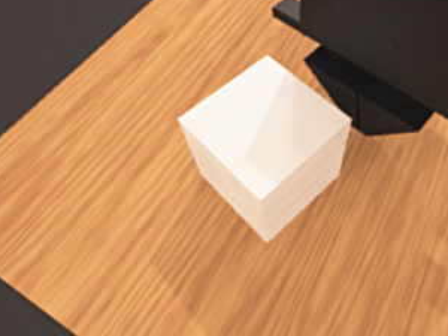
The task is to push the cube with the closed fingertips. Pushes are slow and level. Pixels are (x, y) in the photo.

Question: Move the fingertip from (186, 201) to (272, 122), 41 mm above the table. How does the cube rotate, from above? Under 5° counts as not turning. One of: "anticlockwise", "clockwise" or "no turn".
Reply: no turn
